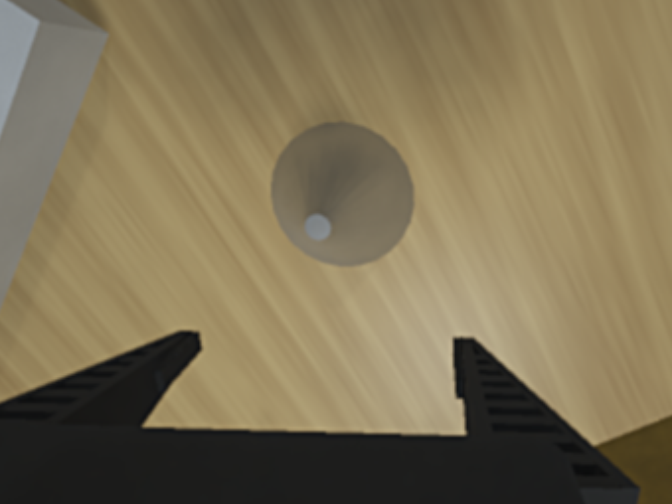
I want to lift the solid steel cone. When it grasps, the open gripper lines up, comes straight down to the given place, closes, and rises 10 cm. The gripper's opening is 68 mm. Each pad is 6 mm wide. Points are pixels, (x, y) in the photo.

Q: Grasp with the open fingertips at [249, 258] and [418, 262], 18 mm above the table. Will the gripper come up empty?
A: Yes.
